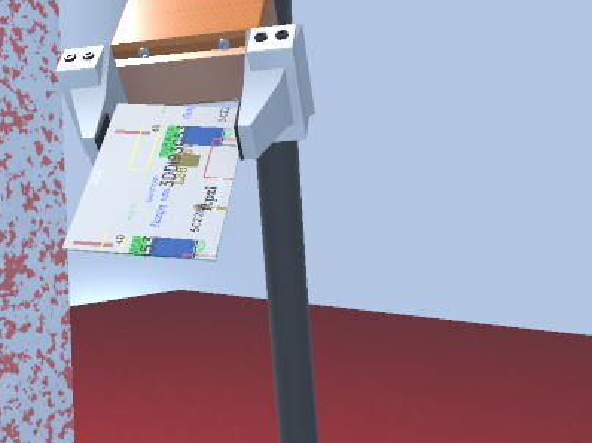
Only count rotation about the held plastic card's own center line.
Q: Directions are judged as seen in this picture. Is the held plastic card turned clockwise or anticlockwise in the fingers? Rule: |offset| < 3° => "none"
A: clockwise
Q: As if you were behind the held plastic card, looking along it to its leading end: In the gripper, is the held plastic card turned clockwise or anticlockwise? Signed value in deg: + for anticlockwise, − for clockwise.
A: 8
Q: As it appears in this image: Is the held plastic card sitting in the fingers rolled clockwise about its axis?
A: yes
